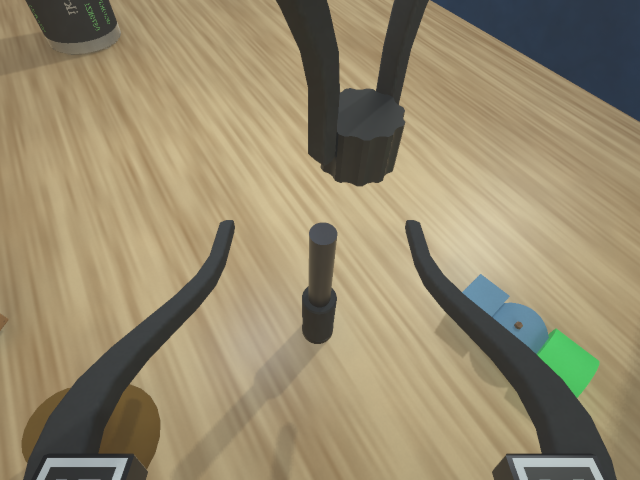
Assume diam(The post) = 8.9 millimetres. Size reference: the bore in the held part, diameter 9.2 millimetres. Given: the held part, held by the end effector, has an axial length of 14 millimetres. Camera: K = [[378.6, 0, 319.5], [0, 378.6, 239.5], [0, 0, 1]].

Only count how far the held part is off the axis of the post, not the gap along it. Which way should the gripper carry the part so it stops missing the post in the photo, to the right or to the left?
It should carry it to the left.
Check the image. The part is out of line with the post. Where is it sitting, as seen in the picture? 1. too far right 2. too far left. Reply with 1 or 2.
1
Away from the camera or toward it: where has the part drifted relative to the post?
Away from it
